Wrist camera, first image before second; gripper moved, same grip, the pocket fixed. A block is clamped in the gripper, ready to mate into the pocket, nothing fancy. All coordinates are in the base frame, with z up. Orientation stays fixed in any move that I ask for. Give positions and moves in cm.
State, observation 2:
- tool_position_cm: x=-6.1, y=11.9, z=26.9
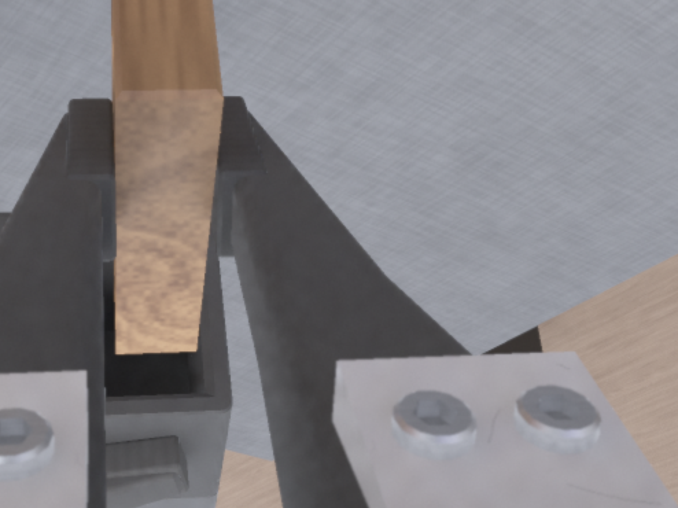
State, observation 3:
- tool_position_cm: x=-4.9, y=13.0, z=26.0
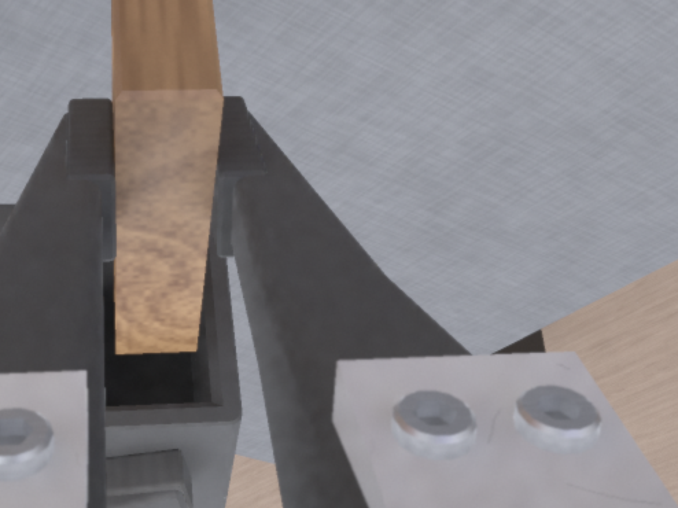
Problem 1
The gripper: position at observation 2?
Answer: x=-6.1, y=11.9, z=26.9

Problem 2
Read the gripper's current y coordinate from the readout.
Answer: 13.0
